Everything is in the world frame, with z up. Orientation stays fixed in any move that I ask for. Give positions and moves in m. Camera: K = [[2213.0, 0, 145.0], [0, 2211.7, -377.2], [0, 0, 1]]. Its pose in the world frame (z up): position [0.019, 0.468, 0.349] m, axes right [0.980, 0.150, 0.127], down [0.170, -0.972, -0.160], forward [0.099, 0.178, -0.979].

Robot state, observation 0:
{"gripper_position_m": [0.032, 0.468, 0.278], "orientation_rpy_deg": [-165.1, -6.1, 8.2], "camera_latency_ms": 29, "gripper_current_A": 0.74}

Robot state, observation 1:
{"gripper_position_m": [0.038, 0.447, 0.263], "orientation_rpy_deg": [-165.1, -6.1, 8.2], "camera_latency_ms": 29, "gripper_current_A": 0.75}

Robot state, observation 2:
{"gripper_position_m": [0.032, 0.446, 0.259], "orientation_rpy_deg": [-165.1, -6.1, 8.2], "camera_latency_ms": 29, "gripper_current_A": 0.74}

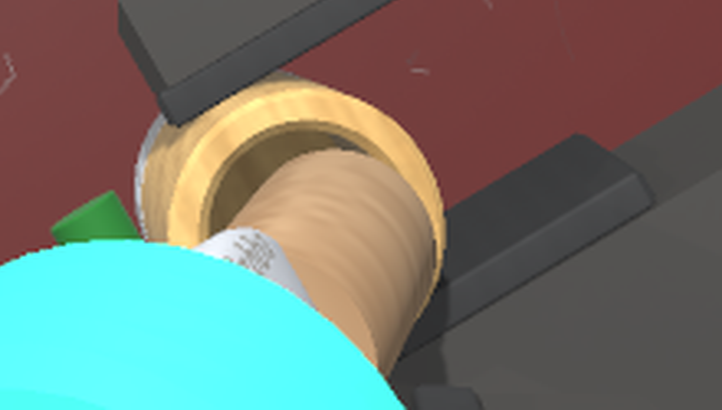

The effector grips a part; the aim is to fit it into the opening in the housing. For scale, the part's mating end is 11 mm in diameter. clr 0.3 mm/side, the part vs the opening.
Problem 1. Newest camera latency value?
29 ms
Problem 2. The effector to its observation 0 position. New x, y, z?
[0.032, 0.468, 0.278]
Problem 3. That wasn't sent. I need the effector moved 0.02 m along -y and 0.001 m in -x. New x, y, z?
[0.031, 0.426, 0.259]
